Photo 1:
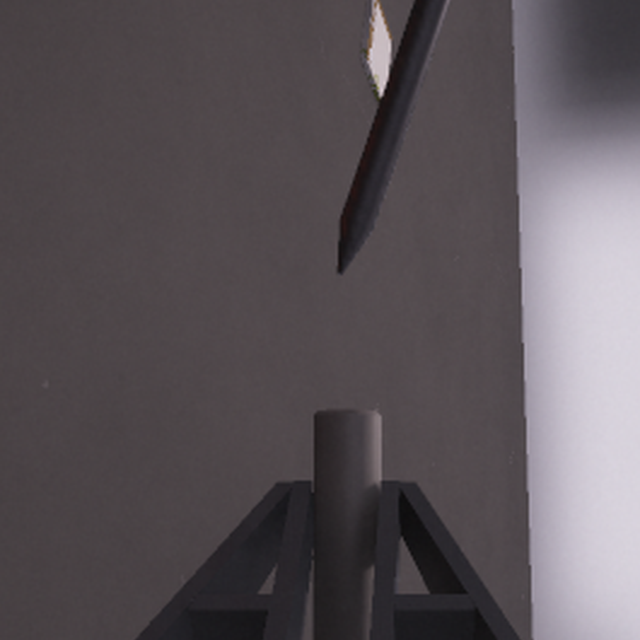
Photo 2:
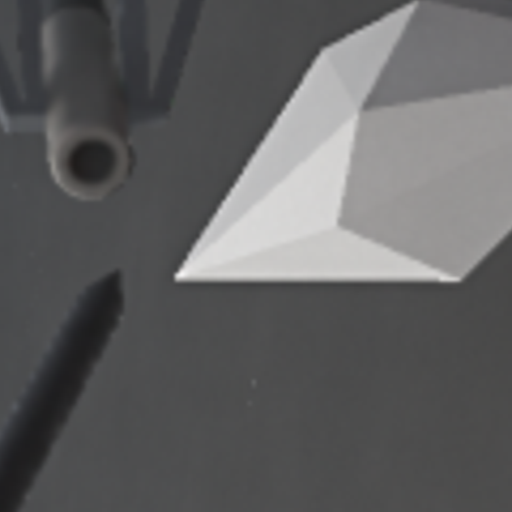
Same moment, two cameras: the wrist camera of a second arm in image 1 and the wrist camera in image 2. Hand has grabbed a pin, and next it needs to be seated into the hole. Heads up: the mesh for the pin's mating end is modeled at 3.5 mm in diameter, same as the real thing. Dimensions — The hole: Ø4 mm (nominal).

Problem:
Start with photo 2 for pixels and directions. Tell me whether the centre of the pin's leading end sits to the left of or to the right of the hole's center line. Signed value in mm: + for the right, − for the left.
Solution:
0.8

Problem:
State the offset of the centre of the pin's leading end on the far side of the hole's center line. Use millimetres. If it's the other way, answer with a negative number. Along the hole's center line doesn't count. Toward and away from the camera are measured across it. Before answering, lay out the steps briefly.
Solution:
Photo 2: tip at [118, 272], hole at [92, 162]
Photo 1: tip at [339, 274], hole at [347, 411]
Let g be the gap along the axis, d the offset away from photo 2's camera, and s the offset to the right in photo 2
s ≈ 0.8 mm
In photo 2 it looks 8.1 mm out along the axis: 0.4 g + 0.92 d - 0.01 s = 8.1
In photo 1 it looks 13.4 mm out along the axis: 1.0 g - 0.06 d = 13.4
Solving: g = 13.6 mm, d = 2.9 mm
Answer: 2.9

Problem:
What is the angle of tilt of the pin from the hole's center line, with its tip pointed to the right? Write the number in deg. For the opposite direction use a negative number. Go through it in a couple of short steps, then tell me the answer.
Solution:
Tip at [118, 272]
20 mm back along its center line: [40, 413]
If it were straight, that would be at [138, 411]
The difference has a component of 97.9 px to the left
At about 15.56 px/mm, that's 97.9 / 15.56 = 6.3 mm
Its tail end leans asin(6.3 / 20) = 18° that way, so its tip points to the right
Answer: 18
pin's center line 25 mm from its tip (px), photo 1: [419, 39]
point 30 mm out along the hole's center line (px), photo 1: [349, 101]
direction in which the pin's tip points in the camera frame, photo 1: [-0.31, 0.95, -0.07]
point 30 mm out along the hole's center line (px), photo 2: [117, 347]
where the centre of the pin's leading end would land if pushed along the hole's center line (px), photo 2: [106, 194]
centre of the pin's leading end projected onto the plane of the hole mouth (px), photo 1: [339, 413]

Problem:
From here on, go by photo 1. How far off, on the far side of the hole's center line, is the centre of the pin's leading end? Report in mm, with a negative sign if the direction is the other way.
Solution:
2.8

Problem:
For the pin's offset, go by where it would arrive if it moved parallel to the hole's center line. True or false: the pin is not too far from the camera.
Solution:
False
